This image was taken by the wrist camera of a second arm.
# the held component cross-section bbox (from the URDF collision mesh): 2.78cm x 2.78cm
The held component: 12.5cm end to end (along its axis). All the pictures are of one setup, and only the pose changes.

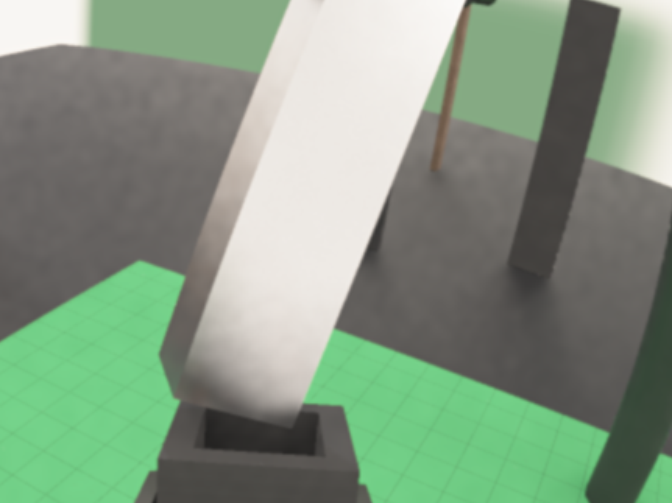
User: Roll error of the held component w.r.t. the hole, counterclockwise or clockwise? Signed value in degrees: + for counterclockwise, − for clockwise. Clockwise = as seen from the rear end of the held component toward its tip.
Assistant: 16
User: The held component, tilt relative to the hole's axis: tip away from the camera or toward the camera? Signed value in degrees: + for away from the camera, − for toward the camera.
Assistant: 0
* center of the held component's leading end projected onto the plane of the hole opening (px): [220, 419]
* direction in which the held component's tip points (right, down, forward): [-0.36, 0.89, 0.27]
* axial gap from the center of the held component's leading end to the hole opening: 7.2 mm

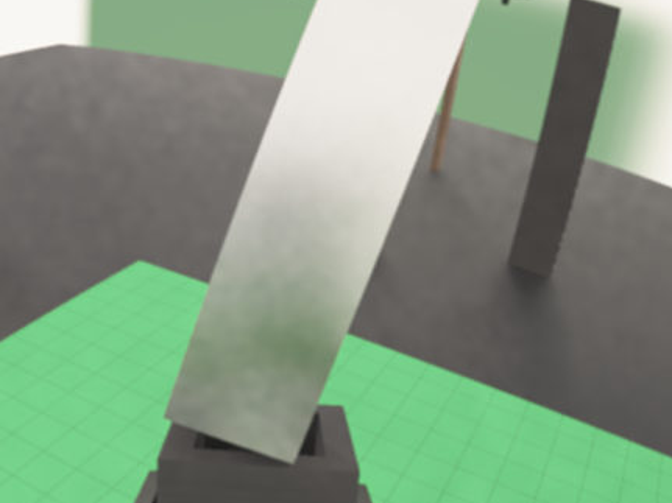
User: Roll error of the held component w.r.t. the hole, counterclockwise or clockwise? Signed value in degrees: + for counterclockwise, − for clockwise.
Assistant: 0
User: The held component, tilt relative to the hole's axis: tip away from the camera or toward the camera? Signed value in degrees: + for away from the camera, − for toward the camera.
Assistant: -1
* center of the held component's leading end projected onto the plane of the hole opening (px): [231, 437]
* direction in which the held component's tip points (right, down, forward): [-0.35, 0.90, 0.26]
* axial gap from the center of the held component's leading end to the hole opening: 4.4 mm
